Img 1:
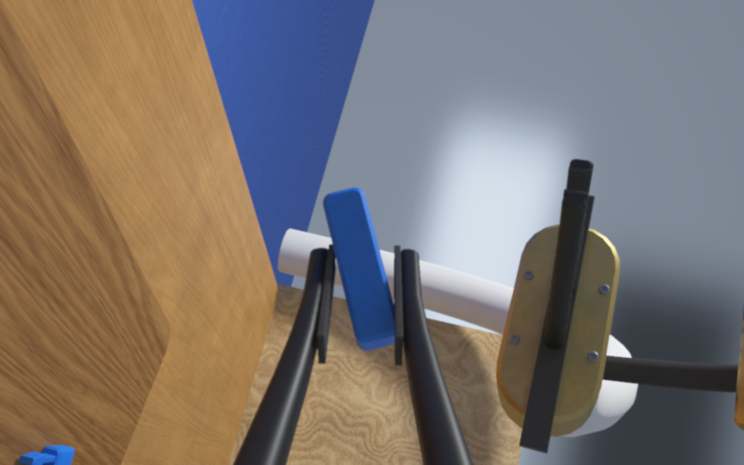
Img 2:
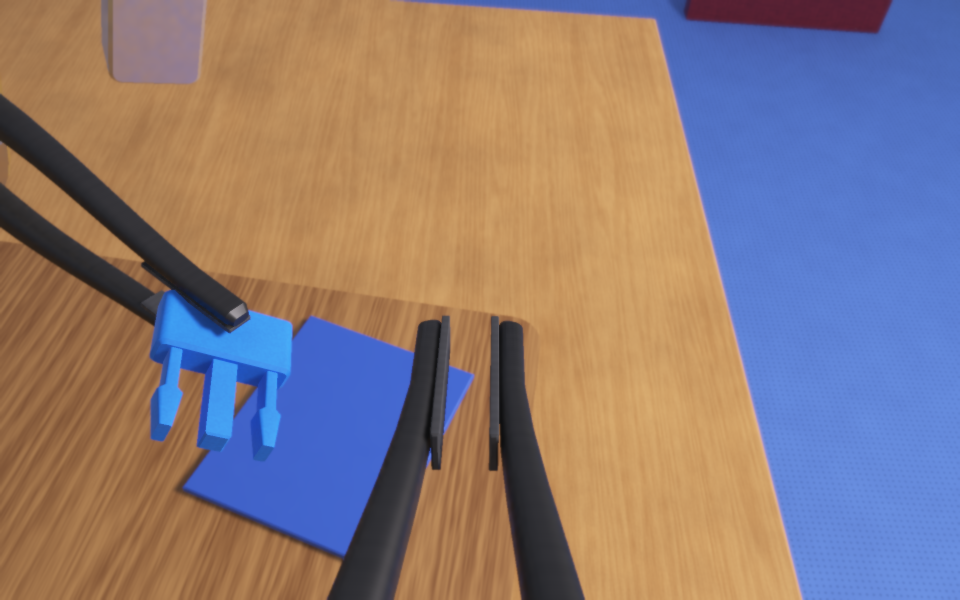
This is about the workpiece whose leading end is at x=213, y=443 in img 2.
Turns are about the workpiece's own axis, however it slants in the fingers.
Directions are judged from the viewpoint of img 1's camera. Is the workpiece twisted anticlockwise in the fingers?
yes
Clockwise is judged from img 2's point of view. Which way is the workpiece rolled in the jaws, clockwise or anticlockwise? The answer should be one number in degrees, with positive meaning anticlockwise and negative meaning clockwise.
-15
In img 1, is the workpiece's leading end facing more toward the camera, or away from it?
away
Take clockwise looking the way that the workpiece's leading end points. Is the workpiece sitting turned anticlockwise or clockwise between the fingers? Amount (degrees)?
anticlockwise, 15°
